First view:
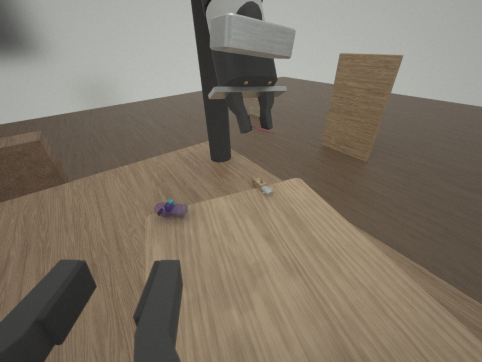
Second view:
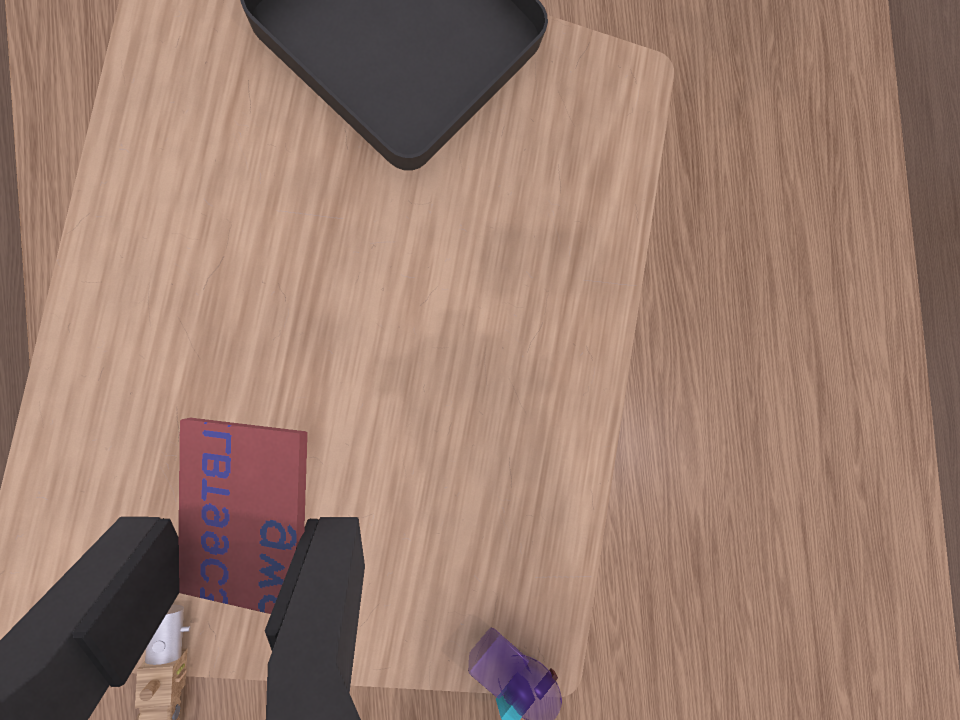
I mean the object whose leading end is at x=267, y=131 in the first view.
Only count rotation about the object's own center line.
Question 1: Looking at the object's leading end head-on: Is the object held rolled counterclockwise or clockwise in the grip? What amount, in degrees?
Clockwise, 16°
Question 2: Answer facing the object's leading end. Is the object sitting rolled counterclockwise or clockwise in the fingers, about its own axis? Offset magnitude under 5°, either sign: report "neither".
Clockwise
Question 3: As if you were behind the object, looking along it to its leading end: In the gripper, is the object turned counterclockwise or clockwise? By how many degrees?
Counterclockwise, 16°
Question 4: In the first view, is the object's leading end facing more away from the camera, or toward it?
Toward
